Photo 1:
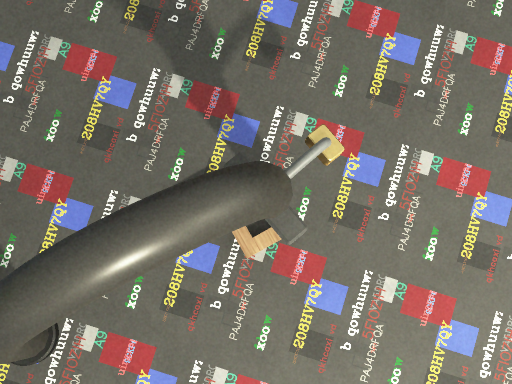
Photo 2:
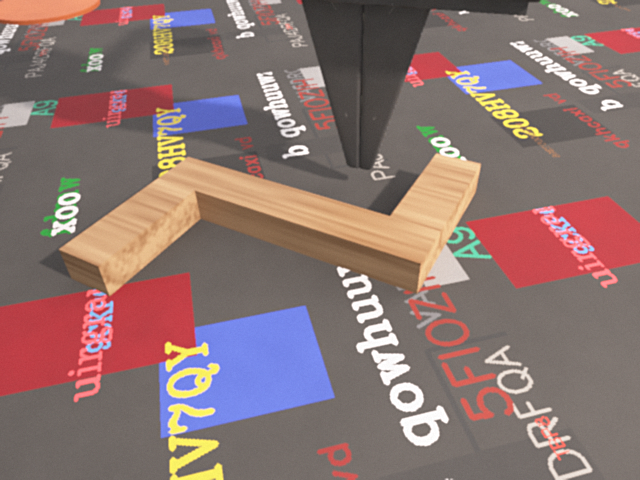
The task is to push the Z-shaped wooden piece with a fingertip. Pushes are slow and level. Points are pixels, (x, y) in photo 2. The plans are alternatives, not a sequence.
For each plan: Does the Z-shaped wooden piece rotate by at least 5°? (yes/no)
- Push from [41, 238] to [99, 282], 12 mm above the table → yes
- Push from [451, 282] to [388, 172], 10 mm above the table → yes
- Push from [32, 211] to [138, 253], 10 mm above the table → yes
